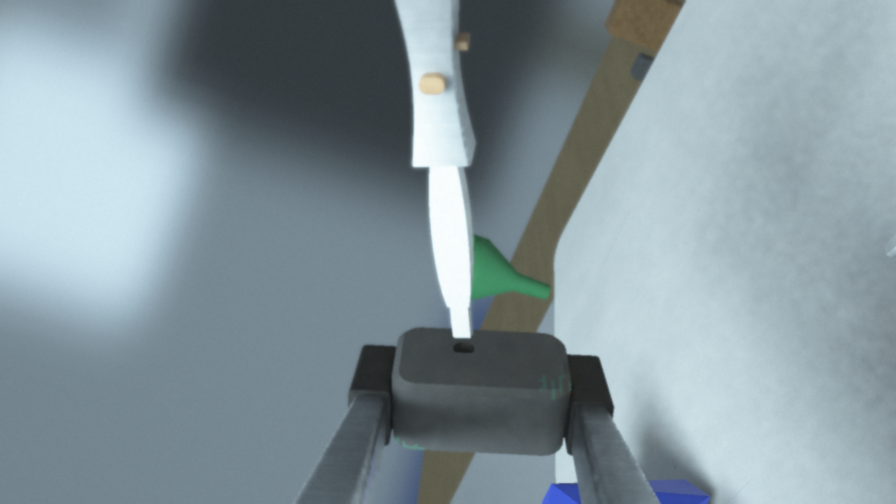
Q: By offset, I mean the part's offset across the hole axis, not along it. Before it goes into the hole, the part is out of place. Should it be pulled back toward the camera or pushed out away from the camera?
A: Pushed out

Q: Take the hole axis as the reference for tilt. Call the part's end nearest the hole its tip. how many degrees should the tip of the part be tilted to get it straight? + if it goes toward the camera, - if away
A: +5°

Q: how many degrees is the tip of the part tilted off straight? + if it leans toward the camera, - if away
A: -5°

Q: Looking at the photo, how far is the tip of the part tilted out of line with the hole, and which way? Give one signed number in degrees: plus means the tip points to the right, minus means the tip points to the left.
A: 6°
